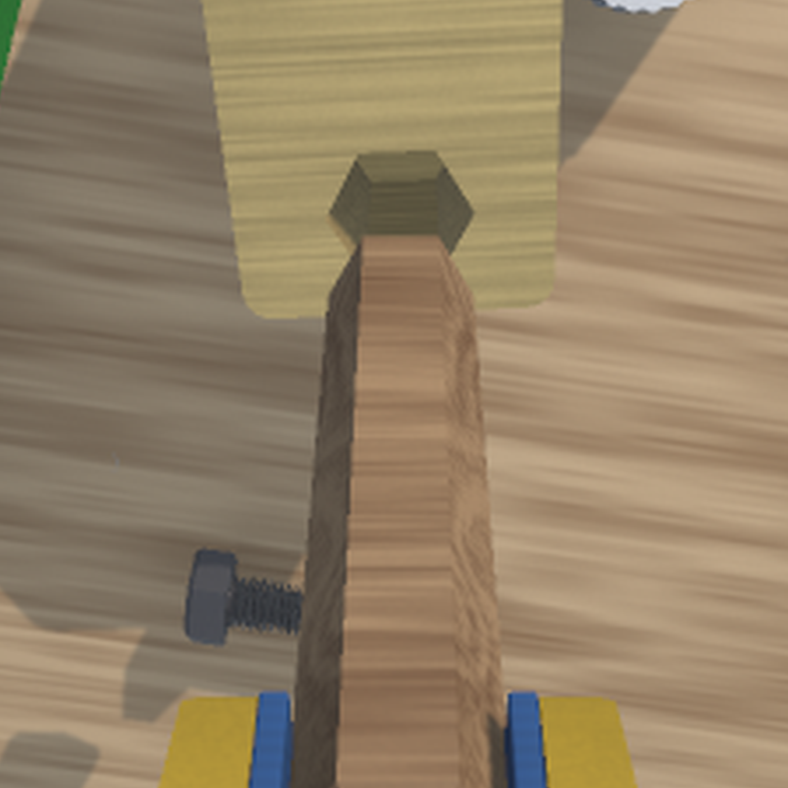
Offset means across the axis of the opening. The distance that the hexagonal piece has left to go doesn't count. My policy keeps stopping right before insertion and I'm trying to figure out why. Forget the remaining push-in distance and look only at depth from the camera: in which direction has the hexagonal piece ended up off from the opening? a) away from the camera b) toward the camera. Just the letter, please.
a
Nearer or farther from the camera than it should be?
farther
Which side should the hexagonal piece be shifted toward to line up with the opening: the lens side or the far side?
the lens side
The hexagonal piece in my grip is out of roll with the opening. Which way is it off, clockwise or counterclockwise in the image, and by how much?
Clockwise, by 3°.
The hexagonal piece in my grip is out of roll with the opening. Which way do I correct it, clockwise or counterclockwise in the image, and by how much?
Counterclockwise, by 3°.
